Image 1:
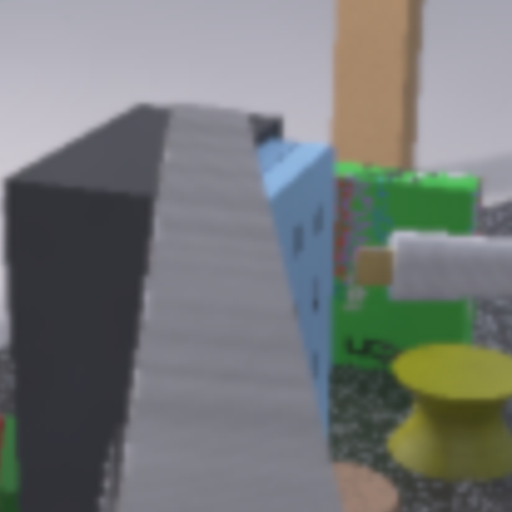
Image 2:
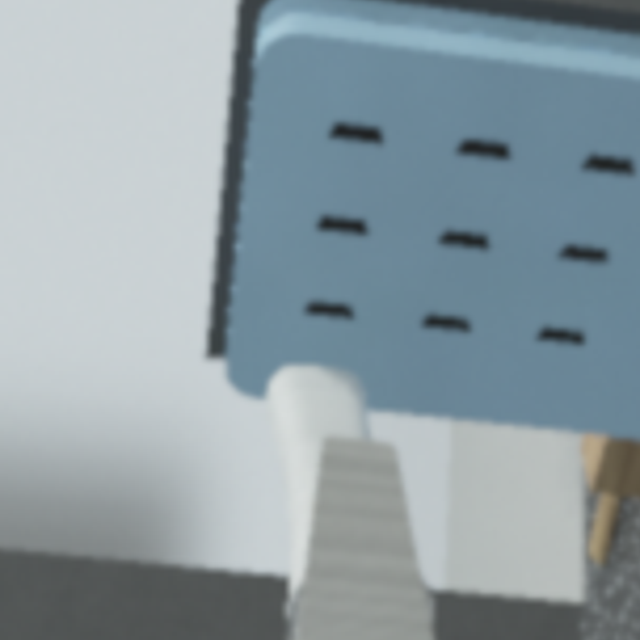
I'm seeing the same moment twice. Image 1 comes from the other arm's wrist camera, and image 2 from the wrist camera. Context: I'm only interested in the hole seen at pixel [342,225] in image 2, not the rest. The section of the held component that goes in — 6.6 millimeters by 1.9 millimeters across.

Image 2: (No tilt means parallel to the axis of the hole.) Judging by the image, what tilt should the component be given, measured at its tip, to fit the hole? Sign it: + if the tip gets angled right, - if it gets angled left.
4.0°
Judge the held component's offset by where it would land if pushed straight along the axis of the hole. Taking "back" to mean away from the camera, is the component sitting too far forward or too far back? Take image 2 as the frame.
too far back
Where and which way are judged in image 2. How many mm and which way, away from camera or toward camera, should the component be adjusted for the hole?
14.8 mm toward the camera.
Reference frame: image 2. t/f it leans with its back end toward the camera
true
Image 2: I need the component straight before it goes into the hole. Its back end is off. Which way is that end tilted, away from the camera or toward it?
Toward the camera.
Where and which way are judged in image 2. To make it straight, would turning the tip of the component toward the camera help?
Yes
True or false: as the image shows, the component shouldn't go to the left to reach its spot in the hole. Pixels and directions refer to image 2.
True
